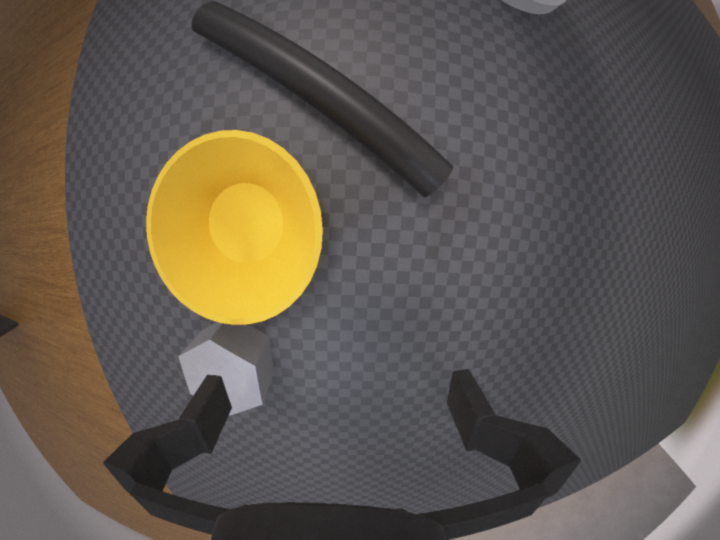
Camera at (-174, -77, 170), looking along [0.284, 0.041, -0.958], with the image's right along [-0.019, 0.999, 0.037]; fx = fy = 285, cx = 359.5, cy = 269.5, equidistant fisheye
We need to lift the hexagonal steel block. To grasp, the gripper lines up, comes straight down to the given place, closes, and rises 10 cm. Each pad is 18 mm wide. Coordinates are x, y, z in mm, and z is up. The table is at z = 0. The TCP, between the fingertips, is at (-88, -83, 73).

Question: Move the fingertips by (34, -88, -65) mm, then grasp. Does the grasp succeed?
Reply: Yes
